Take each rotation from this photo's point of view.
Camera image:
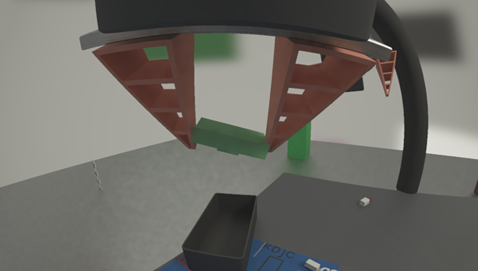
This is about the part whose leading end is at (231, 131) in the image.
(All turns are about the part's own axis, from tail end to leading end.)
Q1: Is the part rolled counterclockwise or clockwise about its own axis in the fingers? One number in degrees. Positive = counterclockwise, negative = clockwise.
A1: -13
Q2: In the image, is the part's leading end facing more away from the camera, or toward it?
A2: Away
